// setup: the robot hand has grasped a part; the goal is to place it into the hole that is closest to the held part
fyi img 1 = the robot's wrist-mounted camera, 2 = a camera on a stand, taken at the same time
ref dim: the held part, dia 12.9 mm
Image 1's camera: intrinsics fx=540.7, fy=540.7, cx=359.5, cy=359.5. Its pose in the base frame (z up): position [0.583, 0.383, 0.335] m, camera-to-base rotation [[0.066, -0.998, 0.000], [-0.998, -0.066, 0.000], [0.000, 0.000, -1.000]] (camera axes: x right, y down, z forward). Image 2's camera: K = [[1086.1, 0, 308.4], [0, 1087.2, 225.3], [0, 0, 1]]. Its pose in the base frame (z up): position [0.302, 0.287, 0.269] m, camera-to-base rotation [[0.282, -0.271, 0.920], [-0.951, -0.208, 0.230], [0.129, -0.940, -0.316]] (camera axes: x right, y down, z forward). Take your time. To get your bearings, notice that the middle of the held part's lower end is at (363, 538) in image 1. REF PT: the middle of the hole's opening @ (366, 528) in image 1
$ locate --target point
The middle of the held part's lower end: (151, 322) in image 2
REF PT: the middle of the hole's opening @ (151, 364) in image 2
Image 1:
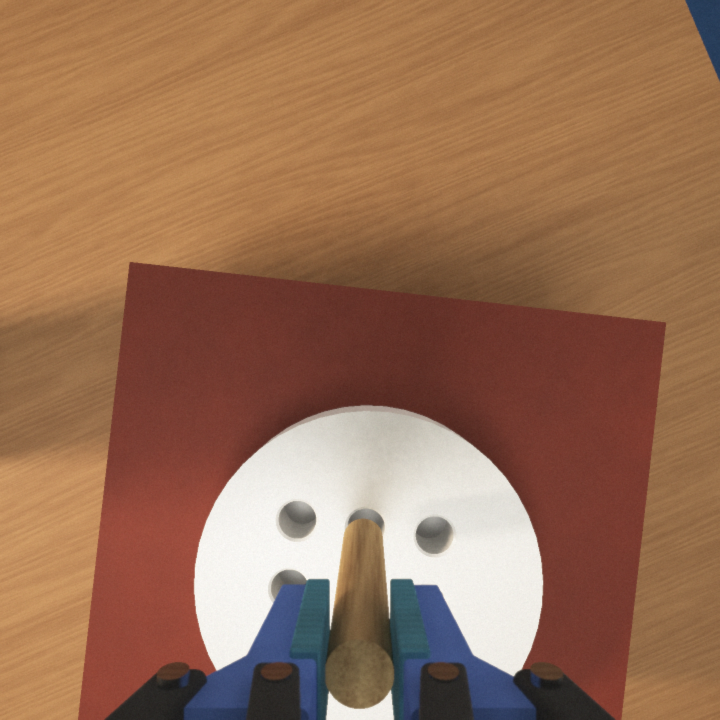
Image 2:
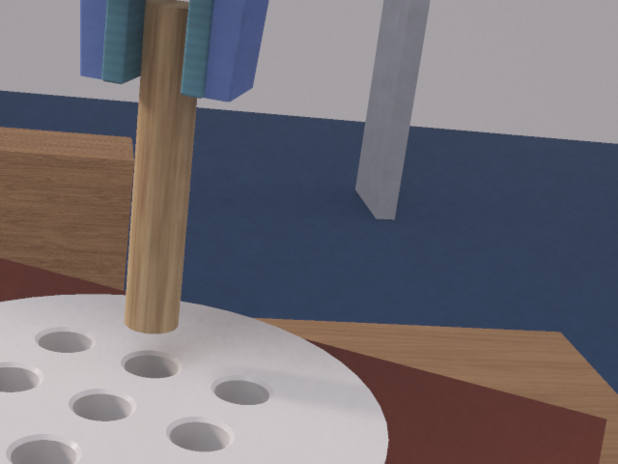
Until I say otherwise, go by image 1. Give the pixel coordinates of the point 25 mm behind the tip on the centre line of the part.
(362, 568)
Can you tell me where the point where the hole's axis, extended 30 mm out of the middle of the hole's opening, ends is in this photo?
(367, 560)
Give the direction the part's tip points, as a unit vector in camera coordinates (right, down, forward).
[0.02, 0.00, 1.00]
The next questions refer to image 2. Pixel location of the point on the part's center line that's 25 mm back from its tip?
(158, 224)
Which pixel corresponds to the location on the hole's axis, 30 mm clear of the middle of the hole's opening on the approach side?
(162, 248)
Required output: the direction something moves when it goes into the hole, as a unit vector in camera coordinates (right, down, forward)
[-0.13, 0.94, 0.32]
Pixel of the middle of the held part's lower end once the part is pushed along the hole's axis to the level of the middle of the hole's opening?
(147, 363)
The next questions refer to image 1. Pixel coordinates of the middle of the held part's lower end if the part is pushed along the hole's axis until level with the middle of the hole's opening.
(362, 528)
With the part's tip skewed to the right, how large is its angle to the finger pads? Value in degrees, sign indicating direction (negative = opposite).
1
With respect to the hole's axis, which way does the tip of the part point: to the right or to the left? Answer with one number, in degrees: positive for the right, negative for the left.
1
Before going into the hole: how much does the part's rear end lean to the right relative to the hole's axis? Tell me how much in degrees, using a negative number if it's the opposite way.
-1
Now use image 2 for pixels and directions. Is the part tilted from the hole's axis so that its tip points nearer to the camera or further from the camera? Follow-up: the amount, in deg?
0°
